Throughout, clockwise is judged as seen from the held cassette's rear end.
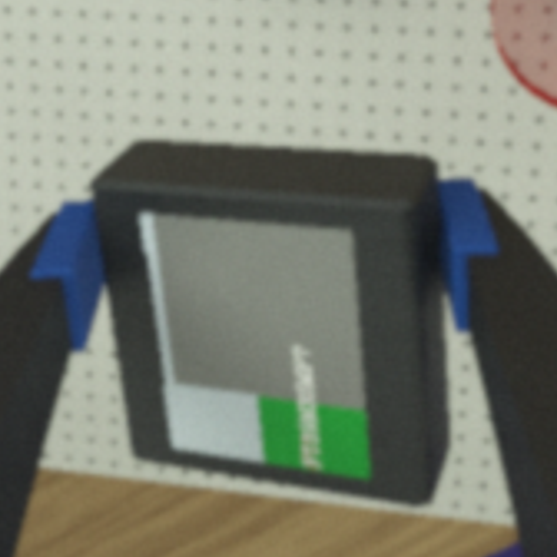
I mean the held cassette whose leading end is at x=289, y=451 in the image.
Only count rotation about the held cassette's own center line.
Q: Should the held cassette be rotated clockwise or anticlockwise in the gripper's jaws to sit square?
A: Anticlockwise
